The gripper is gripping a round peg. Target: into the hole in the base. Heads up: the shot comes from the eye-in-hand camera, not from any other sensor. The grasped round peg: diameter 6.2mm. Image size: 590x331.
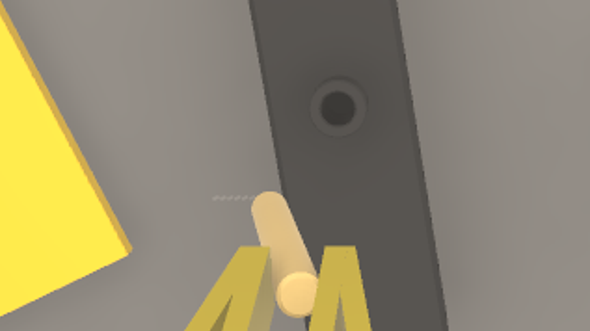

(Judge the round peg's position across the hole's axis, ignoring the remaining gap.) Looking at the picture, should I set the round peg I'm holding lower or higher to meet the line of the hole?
higher
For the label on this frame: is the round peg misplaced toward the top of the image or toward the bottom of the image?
Bottom
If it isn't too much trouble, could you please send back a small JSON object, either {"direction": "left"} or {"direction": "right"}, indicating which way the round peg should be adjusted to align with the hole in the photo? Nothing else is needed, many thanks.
{"direction": "right"}
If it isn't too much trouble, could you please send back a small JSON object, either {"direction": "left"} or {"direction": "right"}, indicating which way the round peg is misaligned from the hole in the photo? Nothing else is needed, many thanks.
{"direction": "left"}
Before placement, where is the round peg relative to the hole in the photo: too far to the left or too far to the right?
It's too far to the left.
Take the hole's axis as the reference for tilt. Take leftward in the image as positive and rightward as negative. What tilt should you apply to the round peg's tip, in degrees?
-10.7°
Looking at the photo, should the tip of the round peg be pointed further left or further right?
It should be pointed further right.
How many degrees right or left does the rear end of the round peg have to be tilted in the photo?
10.7° left.
